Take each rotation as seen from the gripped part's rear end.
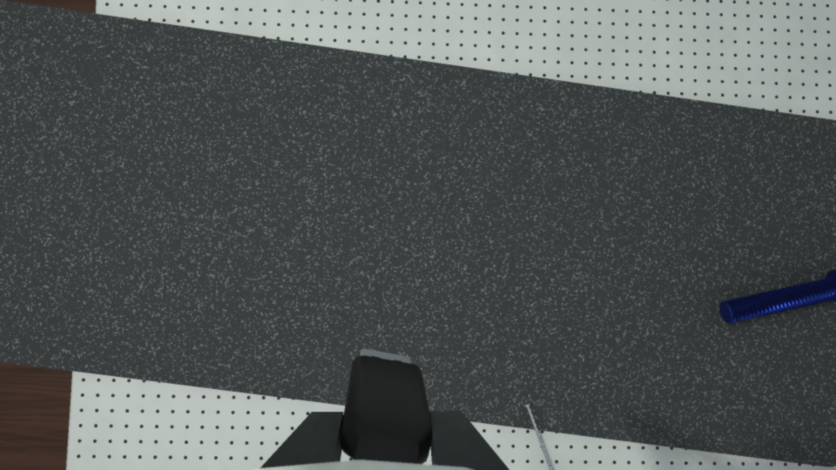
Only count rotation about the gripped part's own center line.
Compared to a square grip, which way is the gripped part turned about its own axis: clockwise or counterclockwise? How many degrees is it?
11° clockwise
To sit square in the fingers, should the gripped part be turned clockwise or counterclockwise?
Counterclockwise
